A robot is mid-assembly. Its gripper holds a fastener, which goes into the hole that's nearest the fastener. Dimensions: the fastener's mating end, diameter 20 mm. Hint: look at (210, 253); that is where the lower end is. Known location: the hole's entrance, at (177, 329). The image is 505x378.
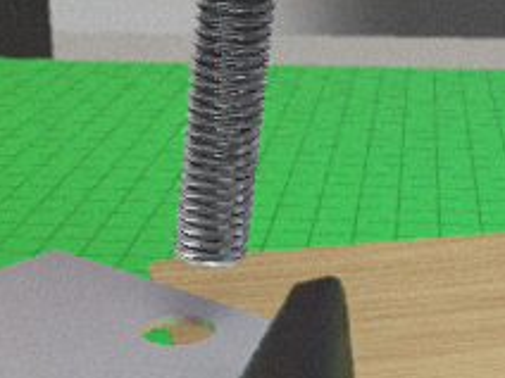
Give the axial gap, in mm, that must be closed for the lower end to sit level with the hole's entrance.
21.9 mm
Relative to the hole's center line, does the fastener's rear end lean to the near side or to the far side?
Near side
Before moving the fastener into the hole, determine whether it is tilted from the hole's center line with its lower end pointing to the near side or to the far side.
Far side
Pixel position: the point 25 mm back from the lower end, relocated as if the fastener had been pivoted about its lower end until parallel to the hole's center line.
(207, 162)
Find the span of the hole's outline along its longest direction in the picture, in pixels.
77
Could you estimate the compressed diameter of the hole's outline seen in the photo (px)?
30
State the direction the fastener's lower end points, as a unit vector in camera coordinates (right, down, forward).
[-0.12, 0.91, 0.40]
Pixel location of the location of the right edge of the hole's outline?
(216, 328)
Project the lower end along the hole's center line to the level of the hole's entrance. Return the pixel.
(212, 330)
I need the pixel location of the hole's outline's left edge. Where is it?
(139, 331)
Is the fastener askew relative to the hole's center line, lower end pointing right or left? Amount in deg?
7 degrees left
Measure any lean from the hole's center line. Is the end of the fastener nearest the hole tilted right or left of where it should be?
left
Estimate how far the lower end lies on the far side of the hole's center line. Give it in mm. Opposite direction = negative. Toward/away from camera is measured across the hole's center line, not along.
-1.2
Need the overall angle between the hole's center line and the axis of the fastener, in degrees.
7
